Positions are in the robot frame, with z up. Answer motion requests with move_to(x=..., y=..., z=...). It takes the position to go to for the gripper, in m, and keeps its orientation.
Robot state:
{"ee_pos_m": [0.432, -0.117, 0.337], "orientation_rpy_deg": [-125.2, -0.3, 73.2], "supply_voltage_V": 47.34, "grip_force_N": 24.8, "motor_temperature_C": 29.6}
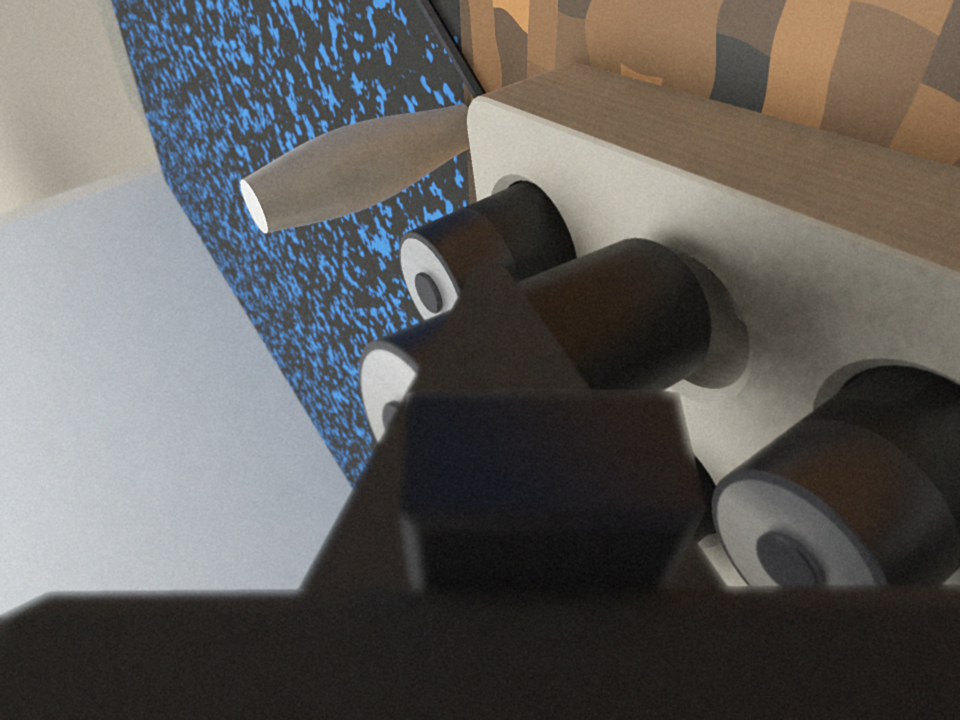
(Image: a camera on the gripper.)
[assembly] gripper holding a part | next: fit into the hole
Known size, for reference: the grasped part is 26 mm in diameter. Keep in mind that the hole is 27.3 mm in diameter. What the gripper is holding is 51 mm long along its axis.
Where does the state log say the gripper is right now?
[0.432, -0.117, 0.337]
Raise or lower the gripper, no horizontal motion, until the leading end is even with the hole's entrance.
move_to(x=0.432, y=-0.117, z=0.330)
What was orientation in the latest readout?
[-125.2, -0.3, 73.2]
